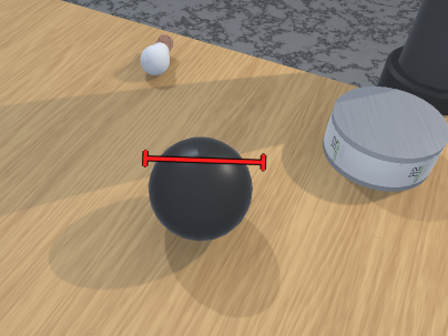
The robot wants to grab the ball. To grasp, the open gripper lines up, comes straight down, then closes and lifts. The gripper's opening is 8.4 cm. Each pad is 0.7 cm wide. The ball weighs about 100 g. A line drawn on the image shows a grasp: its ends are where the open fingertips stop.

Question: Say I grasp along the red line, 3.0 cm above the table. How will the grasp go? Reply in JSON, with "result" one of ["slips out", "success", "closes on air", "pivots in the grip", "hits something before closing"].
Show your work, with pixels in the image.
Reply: Open fingertips: (145, 158) and (263, 162)
Way in: clear.
The fingers overlap it by 2.5 cm from their tips.
They meet a corner or a slope.
That's too steep for friction to hold.
Answer: {"result": "slips out"}
